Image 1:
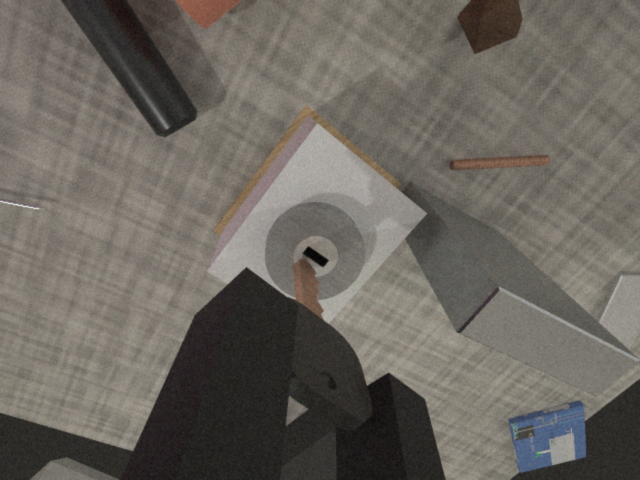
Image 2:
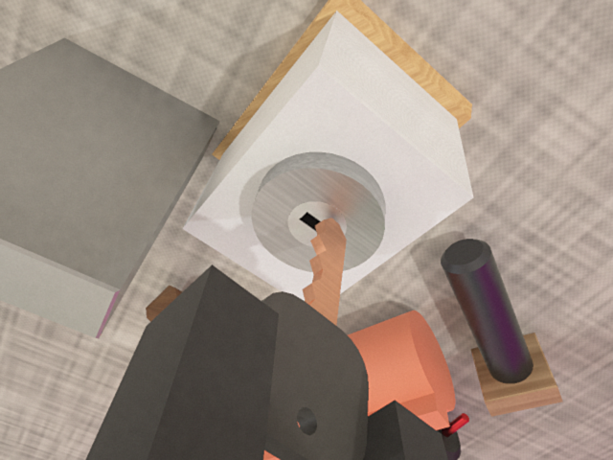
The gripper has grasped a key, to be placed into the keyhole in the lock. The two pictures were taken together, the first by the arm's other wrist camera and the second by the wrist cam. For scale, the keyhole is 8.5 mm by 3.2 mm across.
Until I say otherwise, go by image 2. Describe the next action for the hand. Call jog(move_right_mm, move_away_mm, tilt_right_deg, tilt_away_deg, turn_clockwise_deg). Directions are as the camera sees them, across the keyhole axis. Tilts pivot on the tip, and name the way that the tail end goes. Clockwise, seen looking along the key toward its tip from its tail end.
jog(-3.2, 2.4, 0, 2, -5)
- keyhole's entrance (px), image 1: (315, 256)
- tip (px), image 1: (305, 265)
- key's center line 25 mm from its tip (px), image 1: (311, 311)
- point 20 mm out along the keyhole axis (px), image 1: (323, 288)
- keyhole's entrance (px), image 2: (317, 225)
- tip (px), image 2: (331, 223)
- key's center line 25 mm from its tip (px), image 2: (318, 303)
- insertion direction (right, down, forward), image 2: [0.14, -0.63, 0.76]
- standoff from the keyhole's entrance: 1 mm
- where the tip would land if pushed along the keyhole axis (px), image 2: (332, 220)
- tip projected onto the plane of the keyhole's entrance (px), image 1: (304, 263)
